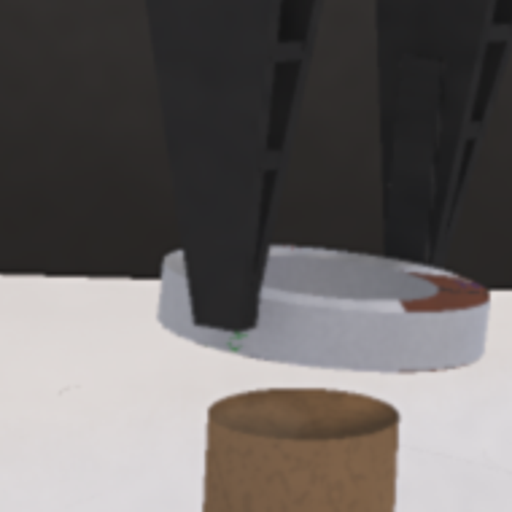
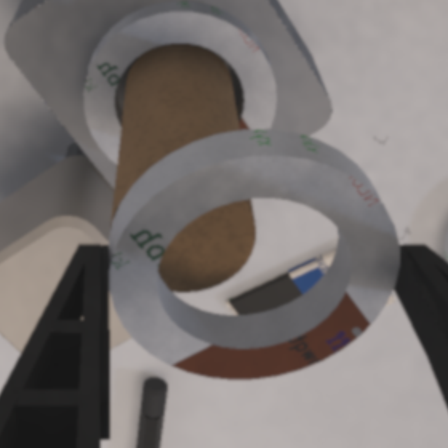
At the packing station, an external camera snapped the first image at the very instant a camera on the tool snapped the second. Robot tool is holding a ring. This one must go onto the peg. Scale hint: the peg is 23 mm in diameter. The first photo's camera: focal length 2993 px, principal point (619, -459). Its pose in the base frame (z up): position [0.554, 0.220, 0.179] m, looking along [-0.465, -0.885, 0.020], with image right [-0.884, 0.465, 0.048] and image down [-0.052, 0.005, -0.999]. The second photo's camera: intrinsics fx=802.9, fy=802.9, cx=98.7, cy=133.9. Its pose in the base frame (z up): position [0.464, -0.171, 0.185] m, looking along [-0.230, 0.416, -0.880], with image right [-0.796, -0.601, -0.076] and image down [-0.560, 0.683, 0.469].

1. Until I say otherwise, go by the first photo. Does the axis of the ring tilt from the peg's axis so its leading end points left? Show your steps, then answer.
Leading end at (320, 335)
10 mm back along its center line: (331, 253)
If it were straight, that would be at (324, 253)
The difference has a component of 6.5 px right
At about 8.13 px/mm, that's 6.5 / 8.13 = 0.8 mm
Its tail end leans asin(0.8 / 10) = 5° that way, so its leading end points left
So: Yes

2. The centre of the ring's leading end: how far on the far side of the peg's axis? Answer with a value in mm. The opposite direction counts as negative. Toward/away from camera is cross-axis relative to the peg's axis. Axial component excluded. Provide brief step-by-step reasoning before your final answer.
The first photo: leading end at (320, 335), peg at (303, 413)
The second photo: leading end at (245, 246), peg at (182, 235)
Let g be the gap along the axis, d the offset away from the first photo's camera, and s the offset to the right in the first photo
s ≈ 1.6 mm
In the first photo it looks 9.2 mm out along the axis: 0.96 g + 0.26 d = 9.2
In the second photo it looks 9.2 mm across the axis (right is positive): 0.9 d + 0.44 s = 9.2
Solving: g = 7.0 mm, d = 9.4 mm
So: 9.4

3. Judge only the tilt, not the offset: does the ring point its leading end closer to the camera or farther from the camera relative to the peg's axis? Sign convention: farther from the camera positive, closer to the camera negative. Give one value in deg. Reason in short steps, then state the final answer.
If it were straight, the ring would be seen about 76° from end-on
It's seen about 79° from end-on
Its tail end leans 79 - 76 = 3° farther from the camera, so its leading end points closer to the camera
So: -3
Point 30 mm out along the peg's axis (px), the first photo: (316, 162)
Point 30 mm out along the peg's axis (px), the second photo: (186, 373)
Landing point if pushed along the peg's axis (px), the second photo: (241, 219)
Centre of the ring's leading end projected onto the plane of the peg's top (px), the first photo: (318, 392)

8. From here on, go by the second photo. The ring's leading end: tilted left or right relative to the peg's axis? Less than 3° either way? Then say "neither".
Left

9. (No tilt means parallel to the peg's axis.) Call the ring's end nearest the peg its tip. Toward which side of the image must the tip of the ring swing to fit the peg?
Right

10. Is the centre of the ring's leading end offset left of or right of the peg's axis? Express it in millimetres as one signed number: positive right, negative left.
9.3

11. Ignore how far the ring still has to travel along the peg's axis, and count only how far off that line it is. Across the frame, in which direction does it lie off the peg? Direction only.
right
